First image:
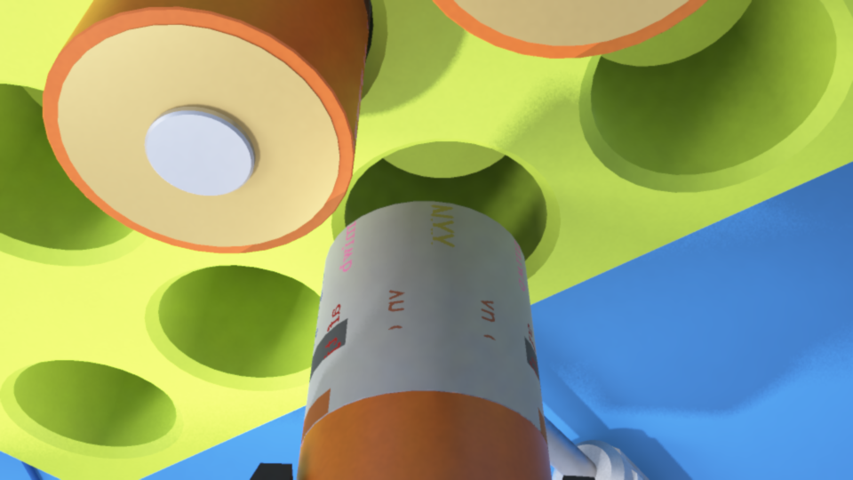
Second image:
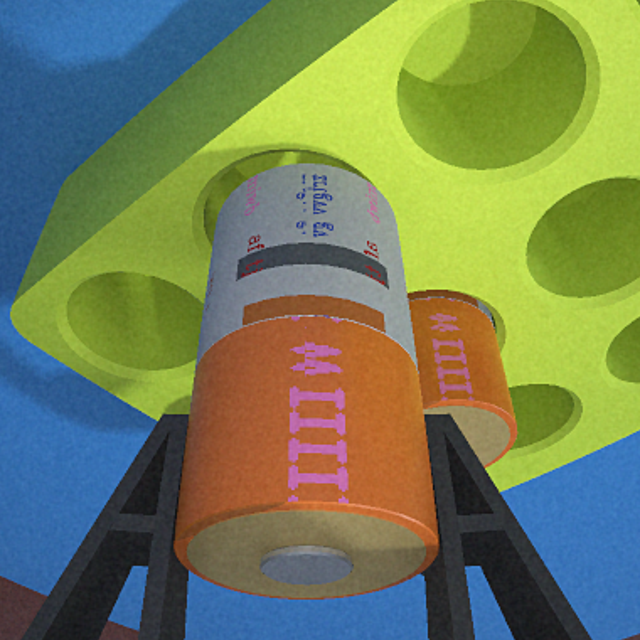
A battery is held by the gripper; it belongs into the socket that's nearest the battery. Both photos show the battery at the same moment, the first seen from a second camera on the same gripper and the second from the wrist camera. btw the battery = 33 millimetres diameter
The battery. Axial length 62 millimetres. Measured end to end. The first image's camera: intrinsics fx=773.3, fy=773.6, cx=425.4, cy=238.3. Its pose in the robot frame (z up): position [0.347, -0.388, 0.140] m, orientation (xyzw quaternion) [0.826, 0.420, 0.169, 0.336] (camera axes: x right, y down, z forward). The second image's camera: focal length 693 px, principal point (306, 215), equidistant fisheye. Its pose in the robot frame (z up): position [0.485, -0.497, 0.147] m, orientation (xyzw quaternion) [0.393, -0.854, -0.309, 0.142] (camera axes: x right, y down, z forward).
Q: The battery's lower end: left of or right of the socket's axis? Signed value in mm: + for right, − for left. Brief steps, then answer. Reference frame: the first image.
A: Leading end at (425, 274), socket at (445, 230)
Gap along the axis ≈ 6.4 mm
Pushed straight in, it lands at (425, 247)
Its miss has a component of 20.5 px left
Scale that way ≈ 5.93 px/mm
Offset = 20.5 / 5.93 = 3.5 mm
So: -3.5

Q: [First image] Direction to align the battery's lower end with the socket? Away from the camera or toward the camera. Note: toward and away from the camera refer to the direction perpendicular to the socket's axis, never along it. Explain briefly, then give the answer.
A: The first image: leading end at (425, 274), socket at (445, 230)
The second image: leading end at (306, 236), socket at (290, 231)
Let g be the gap along the axis, d the offset away from the first image's camera, and s the offset to the right in the first image
s ≈ -3.5 mm
In the first image it looks 7.2 mm out along the axis: 0.69 g + 0.72 d + 0.01 s = 7.2
In the second image it looks 0.9 mm out along the axis: 0.66 g - 0.75 d + 0.1 s = 0.9
Solving: g = 6.4 mm, d = 3.9 mm
So: toward

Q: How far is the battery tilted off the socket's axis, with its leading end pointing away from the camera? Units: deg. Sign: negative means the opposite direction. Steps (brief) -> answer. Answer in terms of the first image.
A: If it were straight, the battery would be seen about 47° from end-on
It's seen about 47° from end-on
Its back end leans 47 - 47 = 0°
So: 0

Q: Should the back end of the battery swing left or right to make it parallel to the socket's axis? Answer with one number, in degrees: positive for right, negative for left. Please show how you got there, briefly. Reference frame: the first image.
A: Leading end at (425, 274)
30 mm back along its center line: (424, 434)
If it were straight, that would be at (424, 434)
The difference has a component of 0.0 px left
At about 7.3 px/mm, that's 0.0 / 7.3 = 0.0 mm
Its back end leans asin(0.0 / 30) = 0° that way
So: 0

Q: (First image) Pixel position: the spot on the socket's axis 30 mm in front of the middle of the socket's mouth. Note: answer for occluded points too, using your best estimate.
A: (449, 379)

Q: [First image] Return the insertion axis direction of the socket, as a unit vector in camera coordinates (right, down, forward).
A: [0.00, -0.70, 0.72]

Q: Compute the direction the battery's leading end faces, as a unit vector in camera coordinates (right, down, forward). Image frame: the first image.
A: [0.00, -0.70, 0.72]

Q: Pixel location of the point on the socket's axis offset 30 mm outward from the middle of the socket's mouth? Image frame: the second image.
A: (287, 353)

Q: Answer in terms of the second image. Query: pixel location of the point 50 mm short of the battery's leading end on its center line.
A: (306, 485)

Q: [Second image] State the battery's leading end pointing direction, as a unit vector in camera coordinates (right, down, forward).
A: [0.00, -0.64, 0.77]

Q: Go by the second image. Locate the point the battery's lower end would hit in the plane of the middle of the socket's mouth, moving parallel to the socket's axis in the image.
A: (306, 214)
